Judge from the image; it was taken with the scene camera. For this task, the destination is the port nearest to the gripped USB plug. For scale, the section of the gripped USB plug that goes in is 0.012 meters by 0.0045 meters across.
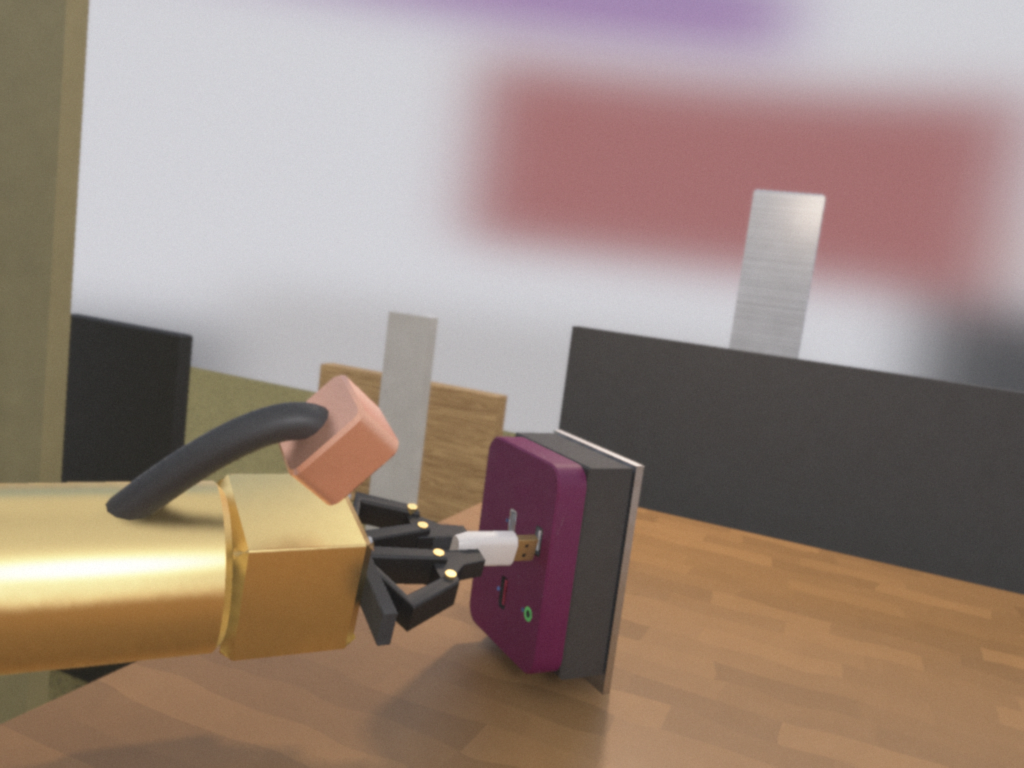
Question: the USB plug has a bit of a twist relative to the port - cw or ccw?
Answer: cw

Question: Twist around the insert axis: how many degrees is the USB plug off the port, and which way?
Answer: 16°, clockwise

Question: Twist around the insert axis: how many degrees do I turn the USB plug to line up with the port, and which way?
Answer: 16°, counterclockwise

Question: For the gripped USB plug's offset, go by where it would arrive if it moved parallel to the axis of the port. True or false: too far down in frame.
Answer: True

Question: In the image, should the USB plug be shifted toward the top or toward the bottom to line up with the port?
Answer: Toward the top
